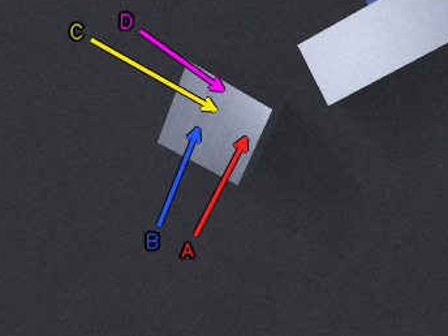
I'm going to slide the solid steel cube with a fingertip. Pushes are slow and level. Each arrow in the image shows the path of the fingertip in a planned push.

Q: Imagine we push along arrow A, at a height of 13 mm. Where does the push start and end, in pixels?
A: From [195, 234] to [245, 138]

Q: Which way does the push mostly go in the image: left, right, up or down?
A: up

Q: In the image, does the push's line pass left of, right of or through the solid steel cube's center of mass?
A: Right of it

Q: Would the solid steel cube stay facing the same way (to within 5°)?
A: No.
